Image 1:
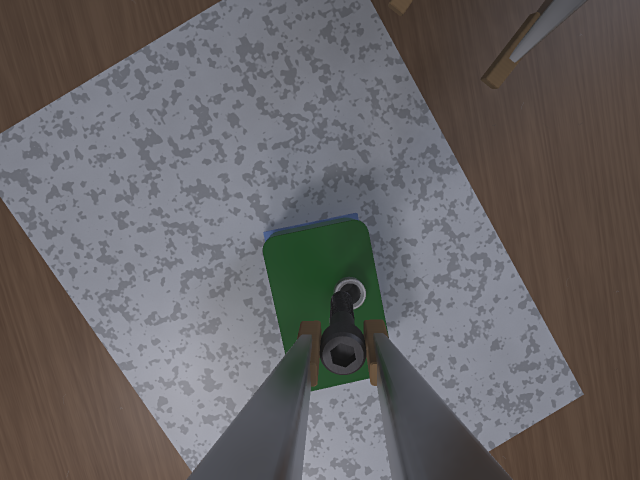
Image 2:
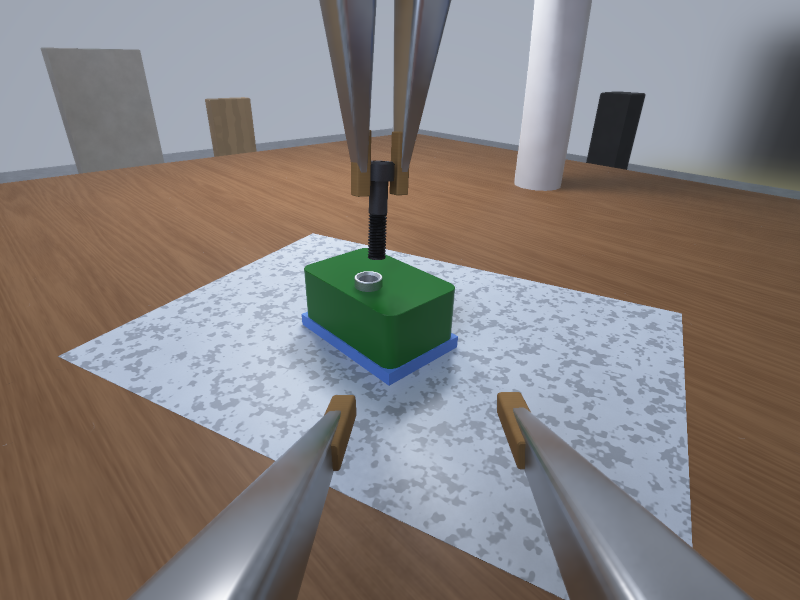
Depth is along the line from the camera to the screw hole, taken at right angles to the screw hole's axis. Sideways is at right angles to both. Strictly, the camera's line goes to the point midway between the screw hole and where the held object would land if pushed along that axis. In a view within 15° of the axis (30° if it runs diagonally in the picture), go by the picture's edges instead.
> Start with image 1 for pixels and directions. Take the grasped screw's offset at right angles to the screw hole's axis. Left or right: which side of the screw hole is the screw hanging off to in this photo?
left

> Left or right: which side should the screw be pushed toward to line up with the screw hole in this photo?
right

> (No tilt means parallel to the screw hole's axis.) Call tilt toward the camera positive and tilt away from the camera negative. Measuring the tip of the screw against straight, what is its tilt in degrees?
+3°

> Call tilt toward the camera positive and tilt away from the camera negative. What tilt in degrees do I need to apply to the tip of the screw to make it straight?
-3°

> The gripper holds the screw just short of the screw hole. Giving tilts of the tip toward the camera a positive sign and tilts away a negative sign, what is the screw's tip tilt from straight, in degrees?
+3°

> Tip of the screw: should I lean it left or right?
Left.
